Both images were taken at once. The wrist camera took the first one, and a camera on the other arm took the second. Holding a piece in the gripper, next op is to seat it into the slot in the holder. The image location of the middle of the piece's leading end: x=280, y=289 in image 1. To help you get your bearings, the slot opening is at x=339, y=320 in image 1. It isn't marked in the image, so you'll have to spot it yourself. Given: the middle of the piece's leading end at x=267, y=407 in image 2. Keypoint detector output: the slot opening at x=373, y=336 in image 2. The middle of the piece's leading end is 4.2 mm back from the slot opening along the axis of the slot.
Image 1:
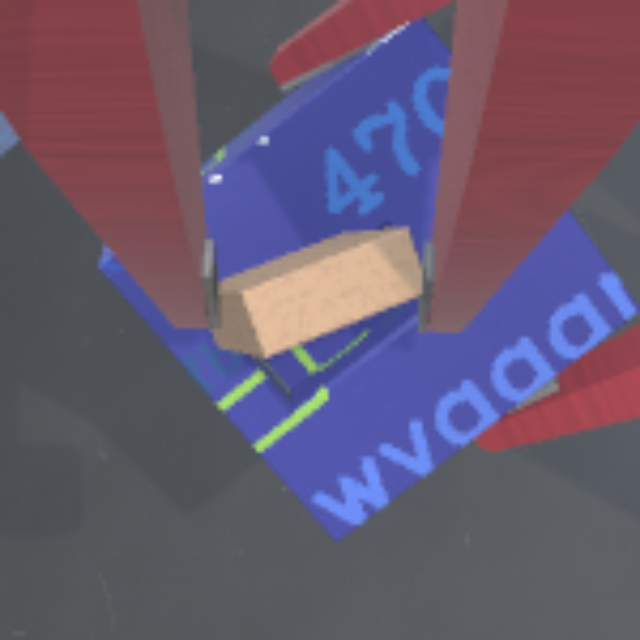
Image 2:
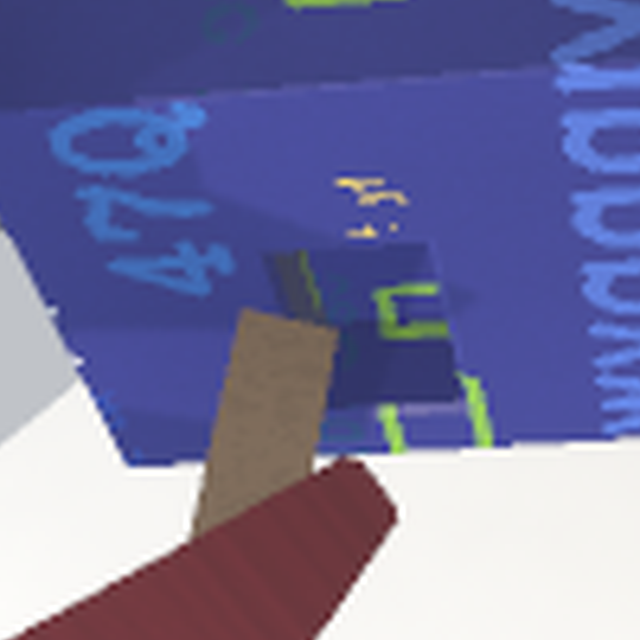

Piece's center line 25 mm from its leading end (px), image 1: x=334, y=291
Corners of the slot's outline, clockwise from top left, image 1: x=237, y=343, x=386, y=227, x=441, y=296, x=294, y=410
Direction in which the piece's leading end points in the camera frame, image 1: [-0.27, -0.08, 0.96]
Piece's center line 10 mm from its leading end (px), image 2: x=249, y=494
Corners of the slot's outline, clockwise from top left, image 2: x=270, y=257, x=427, y=246, x=465, y=408, x=325, y=416
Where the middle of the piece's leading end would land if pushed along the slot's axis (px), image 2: x=269, y=363
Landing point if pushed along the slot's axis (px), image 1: x=278, y=282
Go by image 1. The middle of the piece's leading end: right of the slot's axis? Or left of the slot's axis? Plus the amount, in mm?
Left, 8.1 mm
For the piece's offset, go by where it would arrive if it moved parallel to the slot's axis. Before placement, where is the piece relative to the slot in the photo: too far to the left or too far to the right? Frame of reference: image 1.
It's too far to the left.
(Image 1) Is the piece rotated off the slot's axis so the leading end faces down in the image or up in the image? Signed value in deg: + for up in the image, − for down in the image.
-13
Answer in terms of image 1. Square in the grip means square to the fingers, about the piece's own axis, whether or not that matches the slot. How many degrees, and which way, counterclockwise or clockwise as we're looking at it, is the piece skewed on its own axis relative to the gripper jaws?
21 degrees counterclockwise
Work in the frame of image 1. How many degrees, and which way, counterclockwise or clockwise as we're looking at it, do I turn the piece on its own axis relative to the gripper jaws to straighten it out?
21 degrees clockwise
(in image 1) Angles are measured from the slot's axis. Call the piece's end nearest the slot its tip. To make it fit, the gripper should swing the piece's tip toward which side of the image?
Right
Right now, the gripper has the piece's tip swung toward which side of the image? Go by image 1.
Left
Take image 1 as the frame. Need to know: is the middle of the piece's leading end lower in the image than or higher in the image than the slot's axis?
Higher
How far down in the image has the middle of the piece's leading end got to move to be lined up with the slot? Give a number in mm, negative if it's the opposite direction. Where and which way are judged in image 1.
5.3
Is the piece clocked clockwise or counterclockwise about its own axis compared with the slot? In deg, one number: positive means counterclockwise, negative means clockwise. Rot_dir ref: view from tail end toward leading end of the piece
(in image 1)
-20
